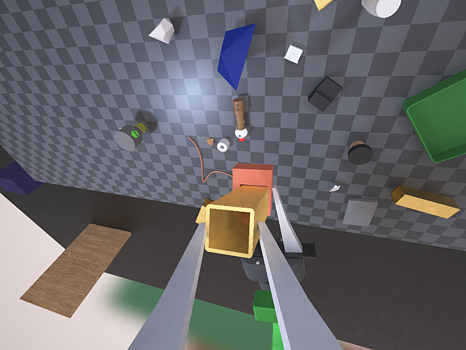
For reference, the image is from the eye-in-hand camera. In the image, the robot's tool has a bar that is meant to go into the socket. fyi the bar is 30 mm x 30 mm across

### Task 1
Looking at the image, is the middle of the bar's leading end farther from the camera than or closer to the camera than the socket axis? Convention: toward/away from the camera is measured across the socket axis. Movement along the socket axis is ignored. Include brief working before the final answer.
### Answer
Tip at (254, 200), socket at (253, 197)
Gap along the axis ≈ 14.9 mm
Pushed straight in, it lands at (256, 195)
Its miss has a component of 3.5 px closer to the camera
Scale that way ≈ 0.82 px/mm
Offset = 3.5 / 0.82 = 4.3 mm
=> Closer
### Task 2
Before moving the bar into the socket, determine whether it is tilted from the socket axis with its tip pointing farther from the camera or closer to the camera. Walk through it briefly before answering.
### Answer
Tip at (254, 200)
50 mm back along its center line: (244, 211)
If it were straight, that would be at (245, 223)
The difference has a component of 9.8 px closer to the camera
At about 1.07 px/mm, that's 9.8 / 1.07 = 9.2 mm
Its back end leans asin(9.2 / 50) = 11° that way, so its tip points farther from the camera
=> Farther
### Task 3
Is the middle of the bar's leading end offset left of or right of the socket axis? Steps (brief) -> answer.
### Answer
Tip at (254, 200), socket at (253, 197)
Gap along the axis ≈ 14.9 mm
Pushed straight in, it lands at (256, 195)
Its miss has a component of 1.8 px right
Scale that way ≈ 0.9 px/mm
Offset = 1.8 / 0.9 = 2.0 mm
=> Right
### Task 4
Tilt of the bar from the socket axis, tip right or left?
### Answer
Right
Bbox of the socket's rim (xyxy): [239, 184, 267, 211]
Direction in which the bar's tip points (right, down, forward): [0.26, -0.07, 0.96]
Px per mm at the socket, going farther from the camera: 0.8
